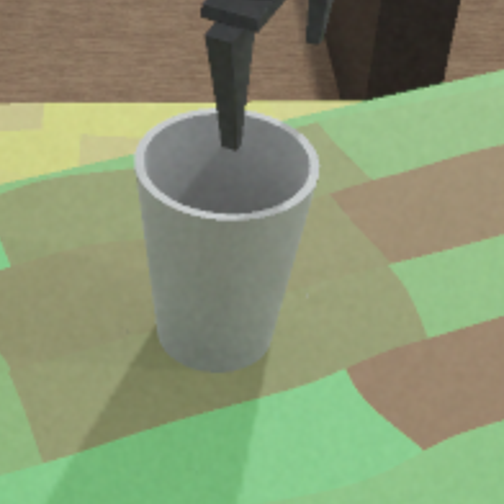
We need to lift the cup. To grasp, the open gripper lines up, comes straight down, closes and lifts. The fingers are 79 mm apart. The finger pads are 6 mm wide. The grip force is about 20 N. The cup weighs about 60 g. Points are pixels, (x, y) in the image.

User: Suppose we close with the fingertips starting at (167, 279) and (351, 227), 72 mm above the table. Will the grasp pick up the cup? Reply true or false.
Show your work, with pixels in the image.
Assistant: Way in: clear.
The fingers overlap it by 20 mm from their tips.
They meet a corner or a slope.
That's too steep for friction to hold.
Answer: false
